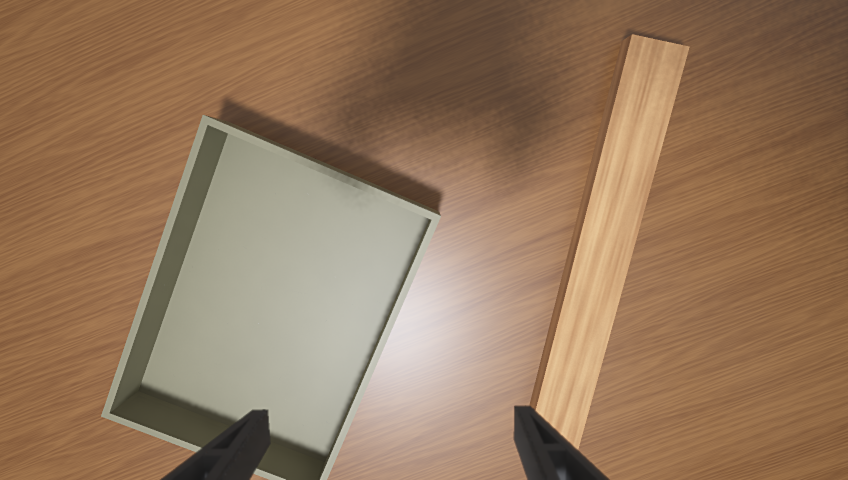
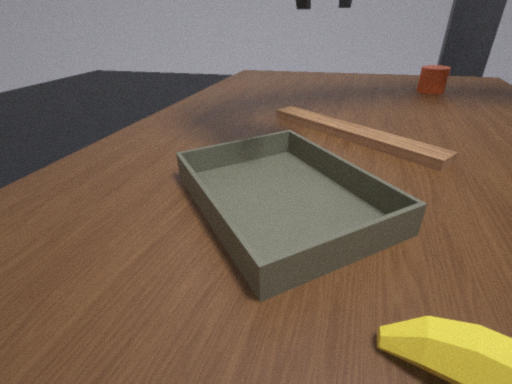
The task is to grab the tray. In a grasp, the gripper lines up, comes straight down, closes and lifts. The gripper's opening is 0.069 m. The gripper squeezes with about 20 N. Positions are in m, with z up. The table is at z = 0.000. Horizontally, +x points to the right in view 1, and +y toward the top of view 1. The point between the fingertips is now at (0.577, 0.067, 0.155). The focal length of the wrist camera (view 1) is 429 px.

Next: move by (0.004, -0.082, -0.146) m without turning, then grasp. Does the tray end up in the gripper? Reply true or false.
false

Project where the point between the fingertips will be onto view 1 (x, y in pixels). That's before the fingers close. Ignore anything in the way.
(415, 412)

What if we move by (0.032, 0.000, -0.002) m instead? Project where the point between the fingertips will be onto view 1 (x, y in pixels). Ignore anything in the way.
(502, 420)

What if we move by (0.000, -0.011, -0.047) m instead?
(400, 381)
